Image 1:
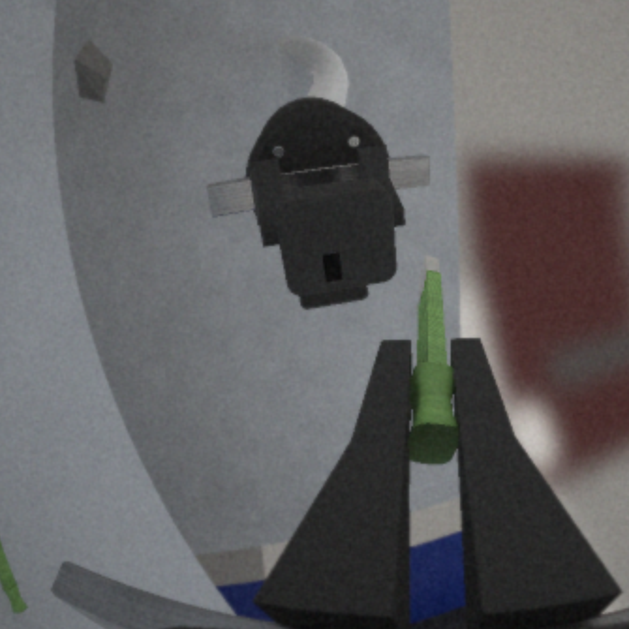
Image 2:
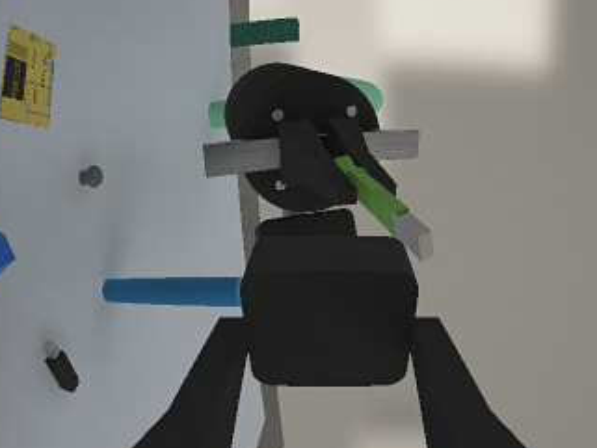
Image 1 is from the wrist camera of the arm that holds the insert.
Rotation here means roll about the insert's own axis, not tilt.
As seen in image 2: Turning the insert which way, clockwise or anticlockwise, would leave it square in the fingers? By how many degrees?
15 degrees clockwise
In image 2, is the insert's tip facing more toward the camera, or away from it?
Toward
